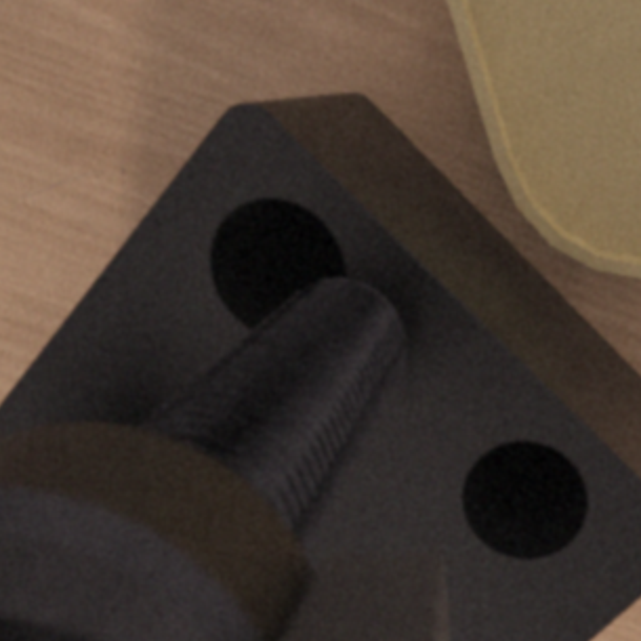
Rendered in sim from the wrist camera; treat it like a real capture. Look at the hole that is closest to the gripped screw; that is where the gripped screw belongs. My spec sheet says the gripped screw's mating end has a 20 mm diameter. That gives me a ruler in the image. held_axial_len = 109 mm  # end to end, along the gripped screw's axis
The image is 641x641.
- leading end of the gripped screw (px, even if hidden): (344, 342)
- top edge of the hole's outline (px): (269, 197)
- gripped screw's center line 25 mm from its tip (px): (310, 385)
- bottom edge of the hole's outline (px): (285, 339)
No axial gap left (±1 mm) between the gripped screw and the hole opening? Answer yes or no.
yes
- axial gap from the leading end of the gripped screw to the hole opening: 0.6 mm
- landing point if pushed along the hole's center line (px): (345, 341)
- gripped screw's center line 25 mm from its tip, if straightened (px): (300, 385)
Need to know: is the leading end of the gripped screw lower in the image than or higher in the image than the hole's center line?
lower
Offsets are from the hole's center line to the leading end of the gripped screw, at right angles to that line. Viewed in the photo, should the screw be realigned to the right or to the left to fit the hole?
Left
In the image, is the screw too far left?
No
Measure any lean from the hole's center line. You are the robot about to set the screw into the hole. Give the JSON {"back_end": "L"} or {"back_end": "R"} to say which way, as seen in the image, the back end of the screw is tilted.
{"back_end": "R"}
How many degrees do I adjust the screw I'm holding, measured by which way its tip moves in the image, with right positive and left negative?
2.8°
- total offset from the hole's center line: 13.9 mm
